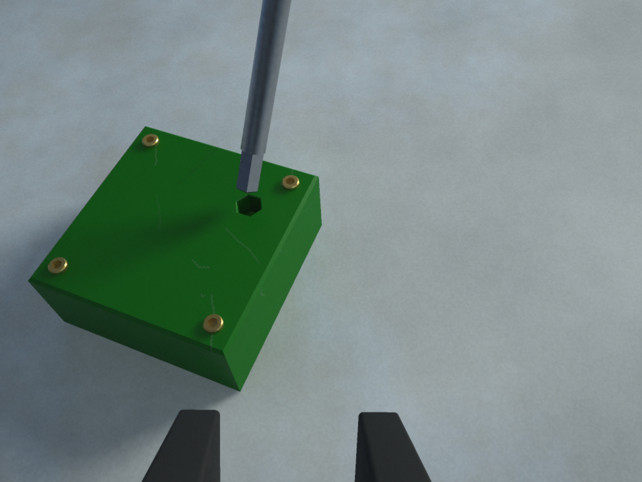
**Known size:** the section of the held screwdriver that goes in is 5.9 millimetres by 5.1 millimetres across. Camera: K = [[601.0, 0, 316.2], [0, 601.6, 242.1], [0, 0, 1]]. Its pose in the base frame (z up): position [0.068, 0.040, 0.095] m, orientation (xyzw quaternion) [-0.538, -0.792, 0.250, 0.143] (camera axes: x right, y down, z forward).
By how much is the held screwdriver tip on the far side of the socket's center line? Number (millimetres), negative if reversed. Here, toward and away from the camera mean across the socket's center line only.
0.7
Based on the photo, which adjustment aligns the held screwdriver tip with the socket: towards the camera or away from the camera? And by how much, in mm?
towards, 0.7 mm
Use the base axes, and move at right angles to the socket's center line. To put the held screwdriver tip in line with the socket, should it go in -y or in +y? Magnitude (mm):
0.0 mm
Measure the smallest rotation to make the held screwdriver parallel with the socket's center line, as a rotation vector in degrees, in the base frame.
[2, 31, 0]
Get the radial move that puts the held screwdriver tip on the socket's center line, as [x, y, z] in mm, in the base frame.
[0.8, 0.0, 0.0]
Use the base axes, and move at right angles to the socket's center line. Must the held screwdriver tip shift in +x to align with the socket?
yes
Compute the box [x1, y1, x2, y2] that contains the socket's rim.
[236, 194, 260, 215]
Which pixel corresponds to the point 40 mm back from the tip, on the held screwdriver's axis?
[274, 17]
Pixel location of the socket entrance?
[248, 205]
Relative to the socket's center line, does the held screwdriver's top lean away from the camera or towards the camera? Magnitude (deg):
away, 25°
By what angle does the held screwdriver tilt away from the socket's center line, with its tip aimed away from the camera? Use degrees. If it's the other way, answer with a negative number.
-25
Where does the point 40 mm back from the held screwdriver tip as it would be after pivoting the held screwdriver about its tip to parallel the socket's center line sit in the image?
[217, 55]
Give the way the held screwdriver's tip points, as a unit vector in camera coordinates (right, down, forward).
[-0.20, 0.86, 0.46]
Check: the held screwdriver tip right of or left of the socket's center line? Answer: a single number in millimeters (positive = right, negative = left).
0.4
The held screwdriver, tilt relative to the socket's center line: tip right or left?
left
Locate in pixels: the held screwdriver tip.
[246, 188]
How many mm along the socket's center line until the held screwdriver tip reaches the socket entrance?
5.6 mm
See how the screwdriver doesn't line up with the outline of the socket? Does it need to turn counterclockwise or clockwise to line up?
counterclockwise
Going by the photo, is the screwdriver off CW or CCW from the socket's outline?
It's off 6° CW.
